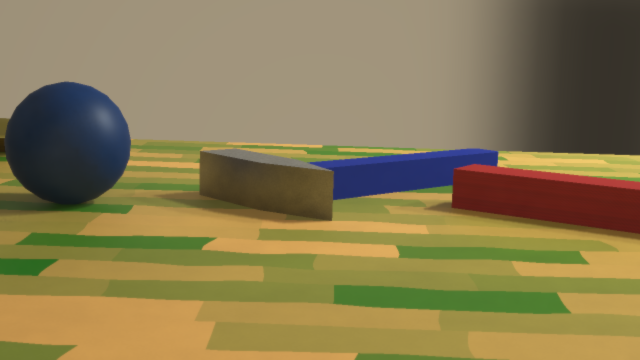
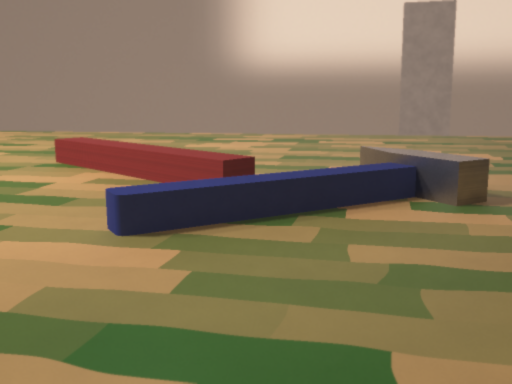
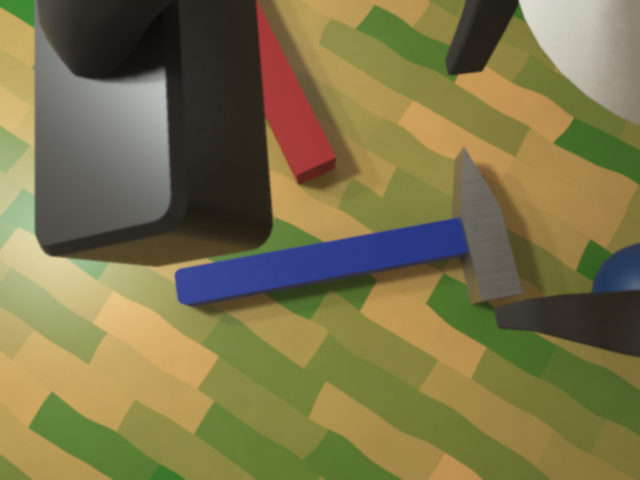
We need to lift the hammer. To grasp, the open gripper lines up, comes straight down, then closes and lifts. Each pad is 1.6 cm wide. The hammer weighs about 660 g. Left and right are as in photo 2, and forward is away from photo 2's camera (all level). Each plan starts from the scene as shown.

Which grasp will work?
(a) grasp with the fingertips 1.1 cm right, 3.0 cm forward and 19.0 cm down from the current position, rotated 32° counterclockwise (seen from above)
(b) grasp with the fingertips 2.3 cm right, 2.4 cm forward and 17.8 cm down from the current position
(b)
